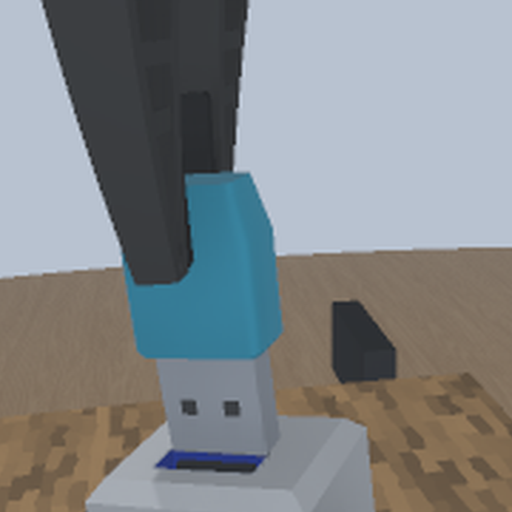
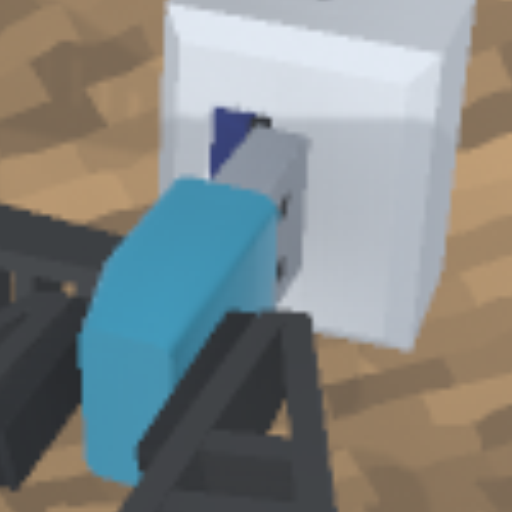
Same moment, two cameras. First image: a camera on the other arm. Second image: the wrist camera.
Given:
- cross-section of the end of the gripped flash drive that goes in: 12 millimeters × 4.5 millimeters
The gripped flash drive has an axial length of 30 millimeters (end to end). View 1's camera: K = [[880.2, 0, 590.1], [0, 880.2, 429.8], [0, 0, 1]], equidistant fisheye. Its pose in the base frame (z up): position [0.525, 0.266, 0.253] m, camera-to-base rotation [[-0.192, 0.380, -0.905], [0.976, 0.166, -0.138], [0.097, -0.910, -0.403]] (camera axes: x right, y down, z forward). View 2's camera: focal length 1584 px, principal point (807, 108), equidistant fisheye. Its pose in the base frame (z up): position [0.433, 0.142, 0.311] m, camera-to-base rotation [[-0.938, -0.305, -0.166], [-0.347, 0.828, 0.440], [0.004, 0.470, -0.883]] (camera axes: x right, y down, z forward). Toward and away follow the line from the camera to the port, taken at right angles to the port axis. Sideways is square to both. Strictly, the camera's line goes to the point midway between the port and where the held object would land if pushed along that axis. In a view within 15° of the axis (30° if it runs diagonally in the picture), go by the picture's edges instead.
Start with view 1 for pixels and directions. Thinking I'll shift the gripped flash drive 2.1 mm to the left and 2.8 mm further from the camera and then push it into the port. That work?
Not yet. That move goes the wrong way. Swing the gripped flash drive's rear end 3° further from the camera, pivoting on its tip. Move the gripped flash drive 2.1 mm to the left and 2.8 mm nearer to the camera. Then slide it straight in.

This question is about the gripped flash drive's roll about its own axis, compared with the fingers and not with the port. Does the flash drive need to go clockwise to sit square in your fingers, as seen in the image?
No

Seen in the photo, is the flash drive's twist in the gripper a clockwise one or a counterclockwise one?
It's a clockwise twist.
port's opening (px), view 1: (210, 461)
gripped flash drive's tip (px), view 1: (226, 445)
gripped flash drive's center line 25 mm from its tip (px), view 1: (195, 227)
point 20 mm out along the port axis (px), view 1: (184, 283)
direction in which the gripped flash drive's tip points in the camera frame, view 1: [-0.03, 0.89, 0.46]
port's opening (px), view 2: (238, 182)
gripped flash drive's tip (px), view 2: (279, 197)
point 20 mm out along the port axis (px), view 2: (151, 312)
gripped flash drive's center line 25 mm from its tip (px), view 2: (156, 370)
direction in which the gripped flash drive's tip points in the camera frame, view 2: [0.04, -0.40, 0.92]
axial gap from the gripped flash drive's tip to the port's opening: 0.3 mm
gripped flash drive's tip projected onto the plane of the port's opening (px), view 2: (280, 196)
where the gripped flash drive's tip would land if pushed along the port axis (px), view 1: (226, 447)

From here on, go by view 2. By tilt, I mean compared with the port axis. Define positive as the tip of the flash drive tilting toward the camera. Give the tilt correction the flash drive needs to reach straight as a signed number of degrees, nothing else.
-2

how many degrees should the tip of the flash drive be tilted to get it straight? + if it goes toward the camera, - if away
-2°
